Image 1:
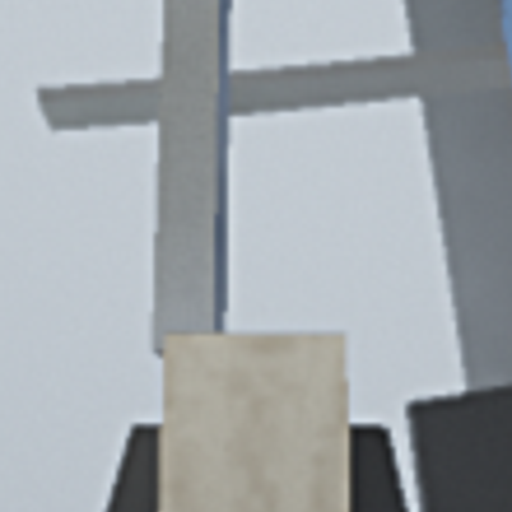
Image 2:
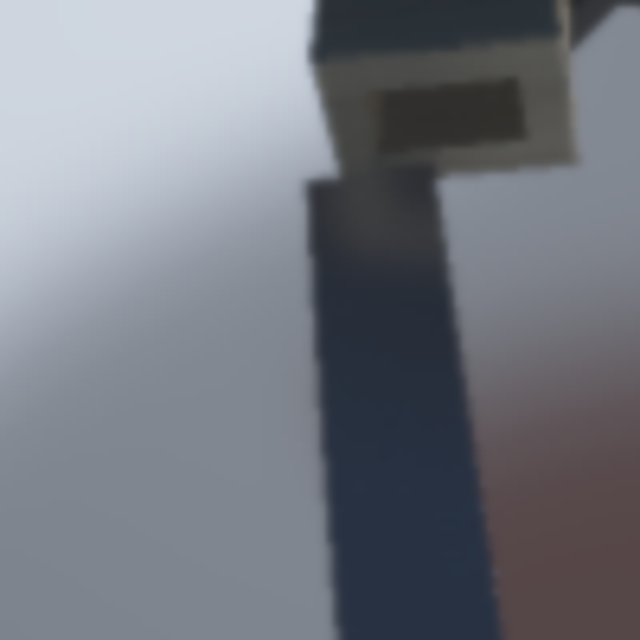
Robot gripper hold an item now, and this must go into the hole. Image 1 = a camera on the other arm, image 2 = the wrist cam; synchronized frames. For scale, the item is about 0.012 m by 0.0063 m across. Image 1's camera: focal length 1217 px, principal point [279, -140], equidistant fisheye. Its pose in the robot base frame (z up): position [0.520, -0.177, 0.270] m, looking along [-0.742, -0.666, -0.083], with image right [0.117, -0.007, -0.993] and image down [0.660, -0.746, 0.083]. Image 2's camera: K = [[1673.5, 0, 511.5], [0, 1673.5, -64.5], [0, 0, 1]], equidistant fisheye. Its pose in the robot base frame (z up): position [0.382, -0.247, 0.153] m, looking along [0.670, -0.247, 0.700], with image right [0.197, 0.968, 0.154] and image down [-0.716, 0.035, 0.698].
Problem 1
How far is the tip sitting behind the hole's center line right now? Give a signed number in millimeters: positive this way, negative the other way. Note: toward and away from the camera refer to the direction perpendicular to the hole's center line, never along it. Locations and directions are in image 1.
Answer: 8.4
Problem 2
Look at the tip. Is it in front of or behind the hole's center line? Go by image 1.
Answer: Behind
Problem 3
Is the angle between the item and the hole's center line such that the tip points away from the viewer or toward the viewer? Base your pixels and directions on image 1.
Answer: Away
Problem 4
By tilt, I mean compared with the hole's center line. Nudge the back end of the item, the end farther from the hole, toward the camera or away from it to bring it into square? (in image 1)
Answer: Away from it
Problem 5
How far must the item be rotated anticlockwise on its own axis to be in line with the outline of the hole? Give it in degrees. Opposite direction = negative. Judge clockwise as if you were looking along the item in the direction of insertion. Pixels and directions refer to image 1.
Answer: 2.6
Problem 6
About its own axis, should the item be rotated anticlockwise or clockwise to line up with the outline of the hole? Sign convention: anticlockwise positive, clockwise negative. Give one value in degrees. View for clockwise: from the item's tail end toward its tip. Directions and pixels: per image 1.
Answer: 2.6
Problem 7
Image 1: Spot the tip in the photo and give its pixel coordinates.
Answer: [190, 362]
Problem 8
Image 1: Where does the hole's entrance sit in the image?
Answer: [260, 355]
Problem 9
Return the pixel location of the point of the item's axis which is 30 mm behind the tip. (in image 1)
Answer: [196, 94]
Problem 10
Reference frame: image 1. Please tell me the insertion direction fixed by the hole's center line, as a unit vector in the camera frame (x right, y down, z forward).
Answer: [0.00, 0.82, -0.57]
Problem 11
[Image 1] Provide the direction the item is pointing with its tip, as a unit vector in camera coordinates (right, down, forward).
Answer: [0.00, 0.88, -0.47]
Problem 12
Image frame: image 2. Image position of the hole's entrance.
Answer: [447, 116]
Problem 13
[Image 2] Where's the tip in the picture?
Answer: [373, 188]
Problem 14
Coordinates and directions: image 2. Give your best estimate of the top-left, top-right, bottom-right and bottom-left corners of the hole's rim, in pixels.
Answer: [363, 91], [518, 76], [528, 140], [378, 154]
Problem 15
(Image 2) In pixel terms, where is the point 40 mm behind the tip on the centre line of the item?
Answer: [412, 558]
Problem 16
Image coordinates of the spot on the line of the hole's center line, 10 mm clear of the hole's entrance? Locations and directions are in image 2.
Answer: [446, 199]
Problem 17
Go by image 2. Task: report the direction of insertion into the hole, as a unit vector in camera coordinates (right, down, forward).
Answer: [-0.02, -0.62, 0.79]
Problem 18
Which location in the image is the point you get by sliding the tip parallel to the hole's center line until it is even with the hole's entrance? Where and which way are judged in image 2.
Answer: [373, 182]
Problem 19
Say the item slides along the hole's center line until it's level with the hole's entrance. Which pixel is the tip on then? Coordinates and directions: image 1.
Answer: [190, 369]
